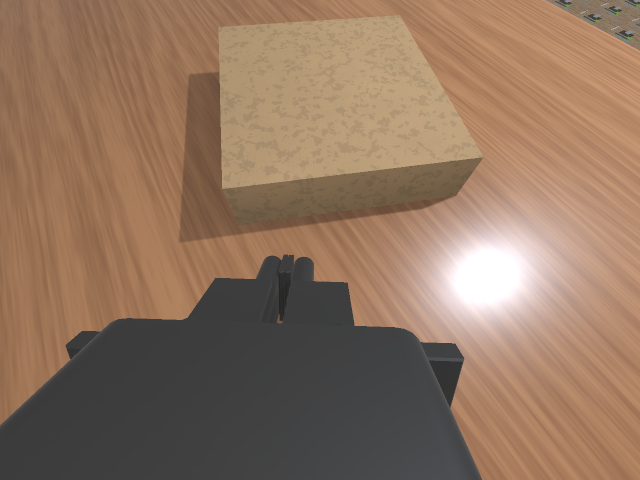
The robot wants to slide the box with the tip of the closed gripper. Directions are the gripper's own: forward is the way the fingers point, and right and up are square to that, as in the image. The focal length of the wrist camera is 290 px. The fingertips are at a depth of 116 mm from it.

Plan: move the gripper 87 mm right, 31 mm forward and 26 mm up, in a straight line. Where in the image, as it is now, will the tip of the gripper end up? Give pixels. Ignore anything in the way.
(480, 202)

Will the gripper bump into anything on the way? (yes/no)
no

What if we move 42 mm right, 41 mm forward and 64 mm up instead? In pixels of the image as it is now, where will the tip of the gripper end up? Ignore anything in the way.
(391, 113)

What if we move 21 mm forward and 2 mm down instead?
(293, 260)

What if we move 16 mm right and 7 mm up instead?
(329, 263)

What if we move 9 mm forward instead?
(291, 268)

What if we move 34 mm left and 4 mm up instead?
(202, 266)

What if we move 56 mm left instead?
(147, 272)
